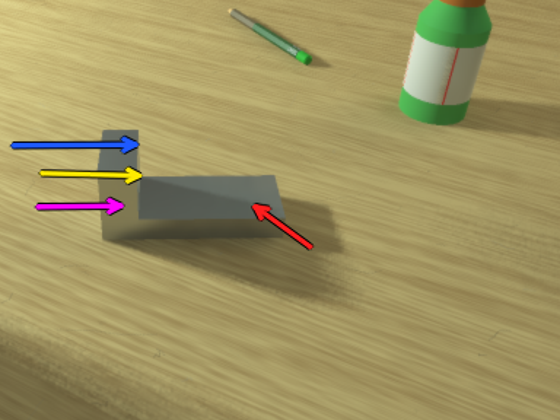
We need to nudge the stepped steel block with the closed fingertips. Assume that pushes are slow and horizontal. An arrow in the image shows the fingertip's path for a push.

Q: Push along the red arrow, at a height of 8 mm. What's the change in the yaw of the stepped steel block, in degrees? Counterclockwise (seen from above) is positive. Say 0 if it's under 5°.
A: 20
